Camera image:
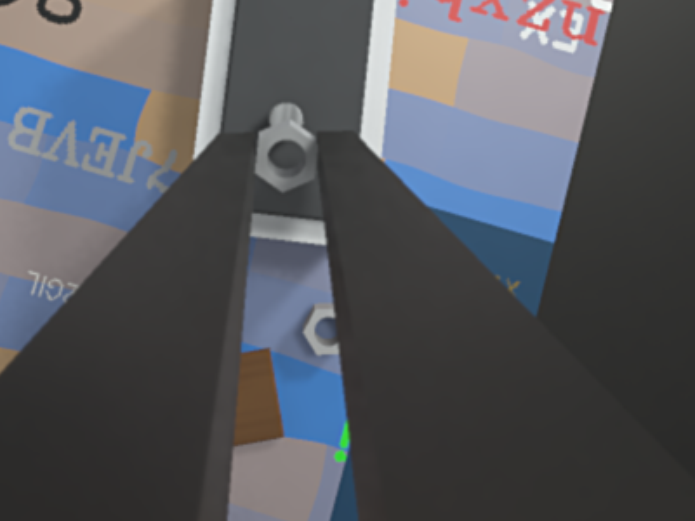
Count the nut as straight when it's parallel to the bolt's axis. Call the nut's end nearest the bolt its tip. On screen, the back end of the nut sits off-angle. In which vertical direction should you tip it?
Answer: Up
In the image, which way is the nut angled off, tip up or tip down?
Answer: Tip up
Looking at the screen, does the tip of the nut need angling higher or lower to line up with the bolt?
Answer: Lower
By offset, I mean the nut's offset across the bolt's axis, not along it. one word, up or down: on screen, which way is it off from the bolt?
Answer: down
